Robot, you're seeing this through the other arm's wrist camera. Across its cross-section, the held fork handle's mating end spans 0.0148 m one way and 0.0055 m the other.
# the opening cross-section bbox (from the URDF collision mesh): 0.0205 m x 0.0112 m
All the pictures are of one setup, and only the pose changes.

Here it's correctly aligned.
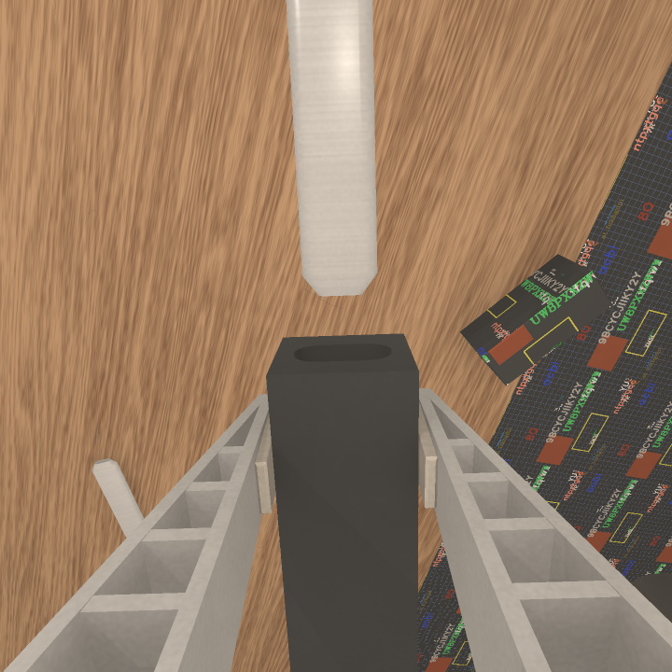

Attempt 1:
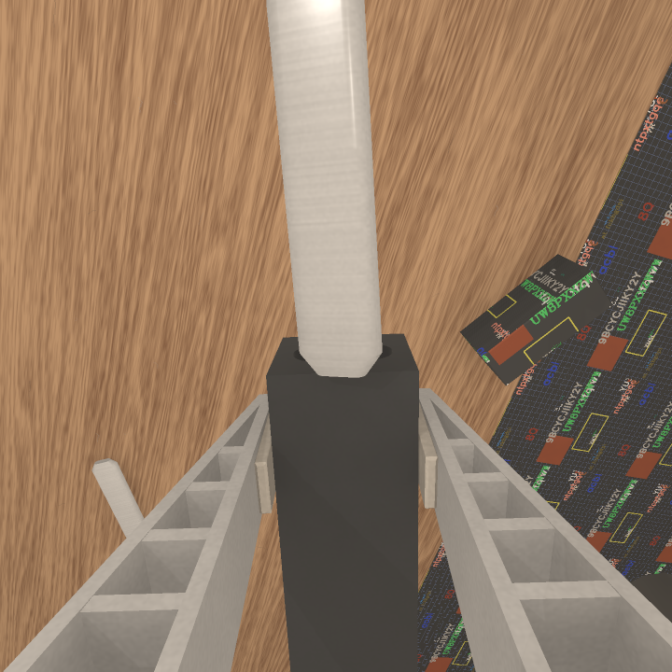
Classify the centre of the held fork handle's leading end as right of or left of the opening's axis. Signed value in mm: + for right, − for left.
-0.3
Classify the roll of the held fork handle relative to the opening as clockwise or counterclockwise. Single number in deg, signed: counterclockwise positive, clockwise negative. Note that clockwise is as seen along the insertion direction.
-18
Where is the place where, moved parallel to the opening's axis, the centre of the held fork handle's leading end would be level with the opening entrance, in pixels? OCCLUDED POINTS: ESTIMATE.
x=342, y=380

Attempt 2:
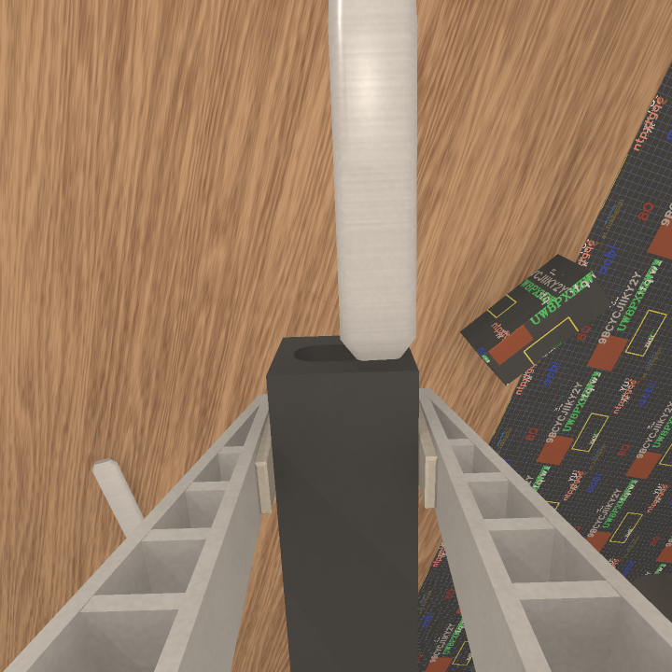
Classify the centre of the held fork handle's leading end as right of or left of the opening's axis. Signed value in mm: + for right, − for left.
7.2
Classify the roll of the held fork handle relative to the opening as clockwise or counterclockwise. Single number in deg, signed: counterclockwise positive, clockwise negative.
3
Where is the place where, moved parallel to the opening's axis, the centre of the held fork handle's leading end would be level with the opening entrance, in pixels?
x=378, y=357

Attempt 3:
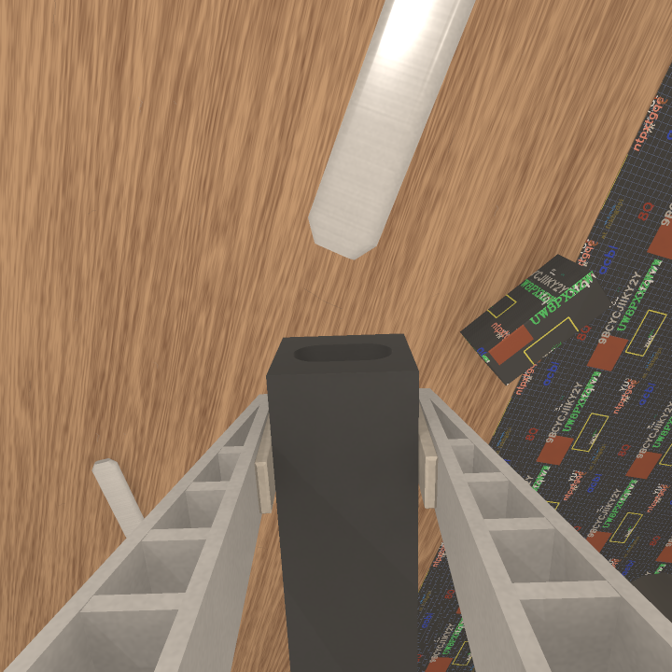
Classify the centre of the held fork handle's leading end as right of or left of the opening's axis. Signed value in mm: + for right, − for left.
-0.8
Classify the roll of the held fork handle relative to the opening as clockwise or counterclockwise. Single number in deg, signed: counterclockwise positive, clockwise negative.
-19
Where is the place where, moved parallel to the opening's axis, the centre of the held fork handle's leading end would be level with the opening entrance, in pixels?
x=338, y=351

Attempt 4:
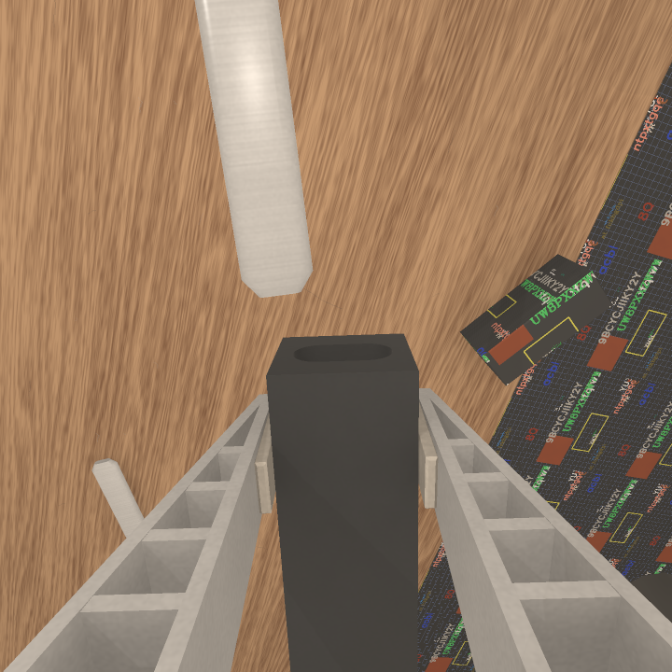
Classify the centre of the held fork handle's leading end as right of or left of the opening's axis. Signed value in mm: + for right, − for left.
-12.2
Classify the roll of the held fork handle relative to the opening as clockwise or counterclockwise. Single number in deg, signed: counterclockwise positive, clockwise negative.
7
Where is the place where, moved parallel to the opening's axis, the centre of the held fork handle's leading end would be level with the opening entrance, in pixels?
x=284, y=347

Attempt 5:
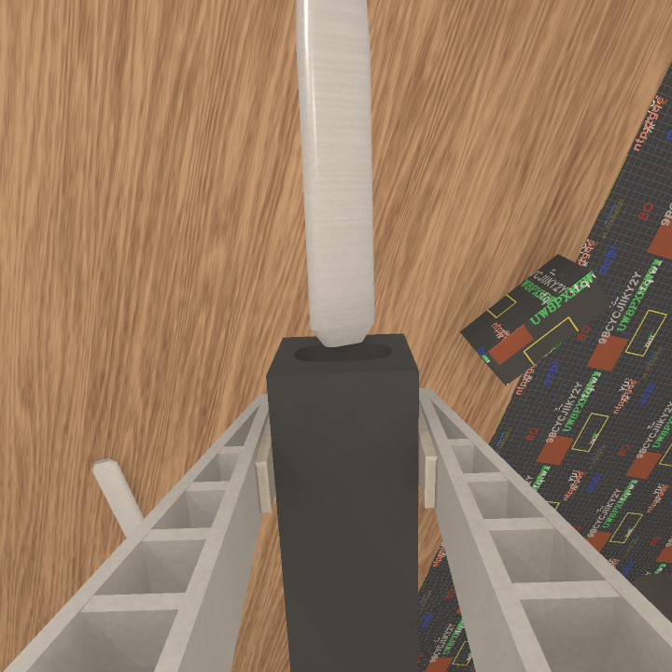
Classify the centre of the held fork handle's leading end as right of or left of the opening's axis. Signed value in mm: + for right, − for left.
0.3
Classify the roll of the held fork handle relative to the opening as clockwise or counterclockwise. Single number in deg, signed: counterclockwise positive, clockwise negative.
29
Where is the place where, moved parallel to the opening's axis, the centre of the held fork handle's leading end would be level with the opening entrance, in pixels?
x=343, y=344

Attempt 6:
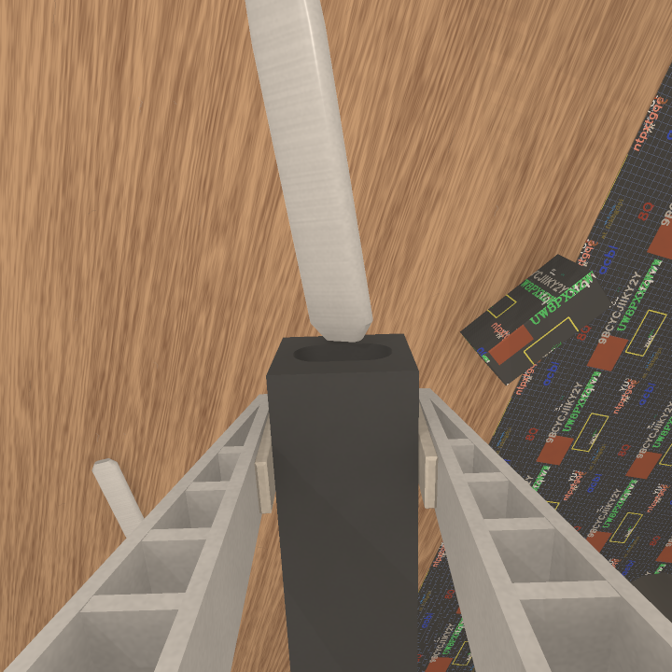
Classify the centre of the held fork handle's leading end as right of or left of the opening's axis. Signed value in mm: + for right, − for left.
0.4
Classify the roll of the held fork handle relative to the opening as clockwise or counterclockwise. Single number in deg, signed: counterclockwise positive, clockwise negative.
-31
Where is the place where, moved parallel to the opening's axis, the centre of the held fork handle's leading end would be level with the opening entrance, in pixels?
x=344, y=344

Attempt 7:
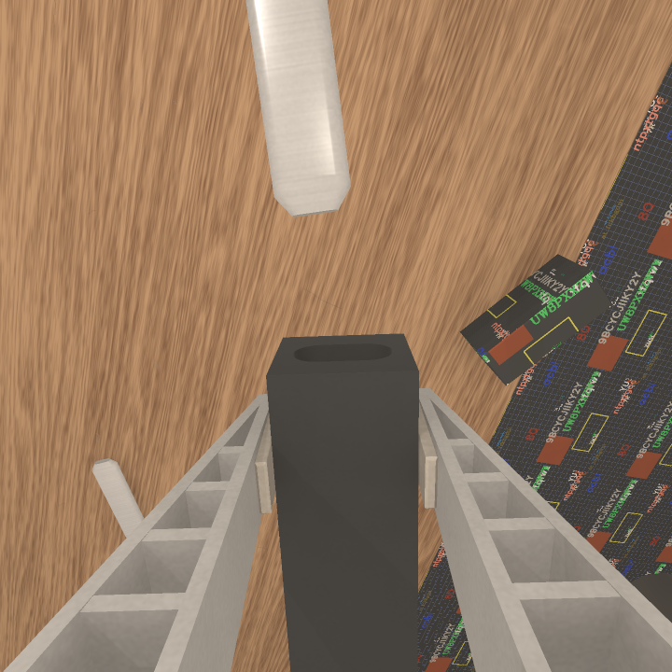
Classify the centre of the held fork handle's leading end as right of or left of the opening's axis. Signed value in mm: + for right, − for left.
-4.2
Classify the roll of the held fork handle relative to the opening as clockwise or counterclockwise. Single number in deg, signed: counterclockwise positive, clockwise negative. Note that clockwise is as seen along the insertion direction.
-1
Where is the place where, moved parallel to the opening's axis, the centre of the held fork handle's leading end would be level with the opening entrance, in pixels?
x=322, y=352
